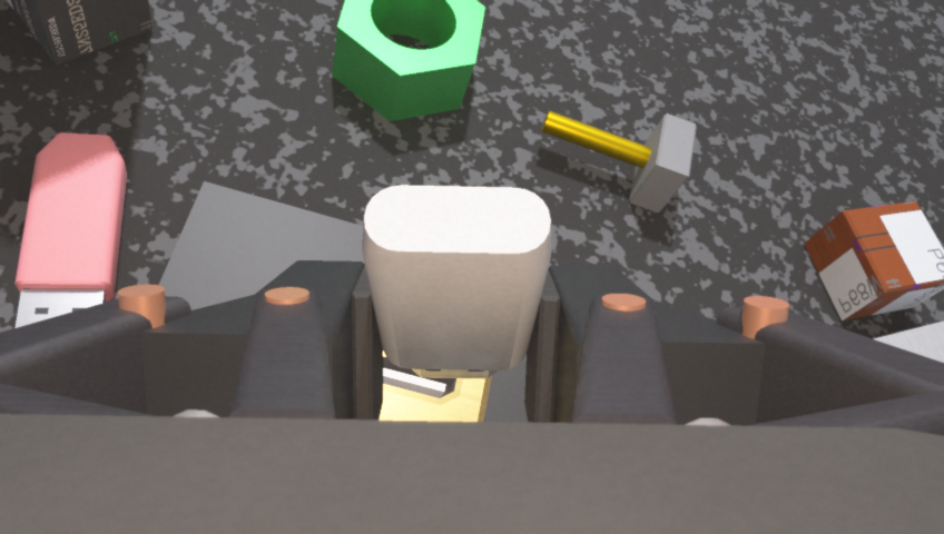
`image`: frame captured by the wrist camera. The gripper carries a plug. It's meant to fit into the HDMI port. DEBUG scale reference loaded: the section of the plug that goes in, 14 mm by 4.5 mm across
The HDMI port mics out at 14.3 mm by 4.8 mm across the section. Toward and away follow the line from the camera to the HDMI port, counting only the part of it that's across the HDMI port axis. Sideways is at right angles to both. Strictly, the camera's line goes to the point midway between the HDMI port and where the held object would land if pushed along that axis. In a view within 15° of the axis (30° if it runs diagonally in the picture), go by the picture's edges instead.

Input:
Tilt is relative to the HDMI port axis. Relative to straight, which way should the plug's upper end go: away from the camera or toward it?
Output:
Its upper end should go away from the camera.

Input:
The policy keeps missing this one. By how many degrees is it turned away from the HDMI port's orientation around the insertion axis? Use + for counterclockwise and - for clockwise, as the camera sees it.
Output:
10°

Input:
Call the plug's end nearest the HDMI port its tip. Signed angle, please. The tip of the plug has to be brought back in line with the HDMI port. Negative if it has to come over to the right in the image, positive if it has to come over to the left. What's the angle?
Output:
10°

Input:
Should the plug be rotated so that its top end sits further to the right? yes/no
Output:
yes

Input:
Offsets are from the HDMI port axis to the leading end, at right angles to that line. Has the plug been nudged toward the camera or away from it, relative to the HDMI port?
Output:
Toward it

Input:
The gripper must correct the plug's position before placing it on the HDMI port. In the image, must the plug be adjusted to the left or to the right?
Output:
To the left

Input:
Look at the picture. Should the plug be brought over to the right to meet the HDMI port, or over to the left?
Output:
left
